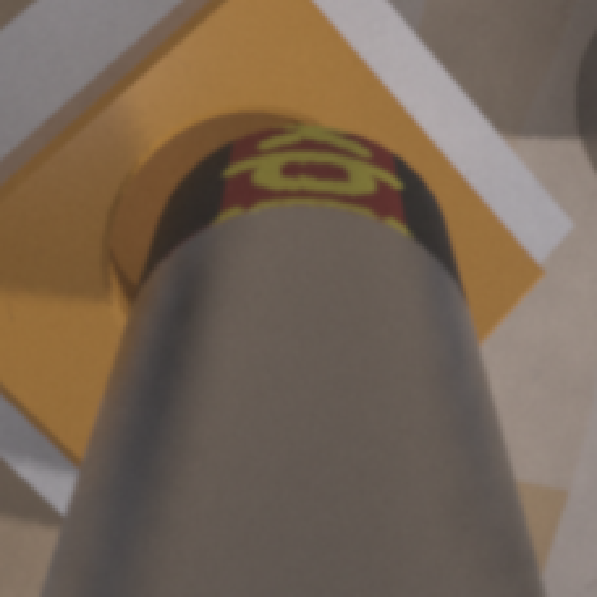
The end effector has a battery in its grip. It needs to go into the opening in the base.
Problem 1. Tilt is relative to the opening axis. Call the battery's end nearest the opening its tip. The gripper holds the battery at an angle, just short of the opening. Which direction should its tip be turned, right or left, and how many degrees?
Left, 14 degrees

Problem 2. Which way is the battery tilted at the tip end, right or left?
Right

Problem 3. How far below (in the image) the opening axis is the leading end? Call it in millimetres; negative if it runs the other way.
-2

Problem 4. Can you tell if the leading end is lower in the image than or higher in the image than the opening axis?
Higher

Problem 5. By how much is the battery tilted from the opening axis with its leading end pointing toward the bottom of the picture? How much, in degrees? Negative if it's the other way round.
-16

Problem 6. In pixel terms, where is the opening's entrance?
(247, 246)

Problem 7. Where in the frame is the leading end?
(302, 260)

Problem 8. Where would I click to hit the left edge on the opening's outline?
(110, 257)

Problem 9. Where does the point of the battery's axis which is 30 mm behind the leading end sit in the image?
(298, 479)

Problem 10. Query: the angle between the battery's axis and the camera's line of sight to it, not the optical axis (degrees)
33°

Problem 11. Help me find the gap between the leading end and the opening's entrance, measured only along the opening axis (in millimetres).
16 mm

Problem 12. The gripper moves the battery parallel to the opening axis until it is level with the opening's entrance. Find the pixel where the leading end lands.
(272, 225)

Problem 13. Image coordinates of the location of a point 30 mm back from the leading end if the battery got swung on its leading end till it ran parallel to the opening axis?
(396, 372)
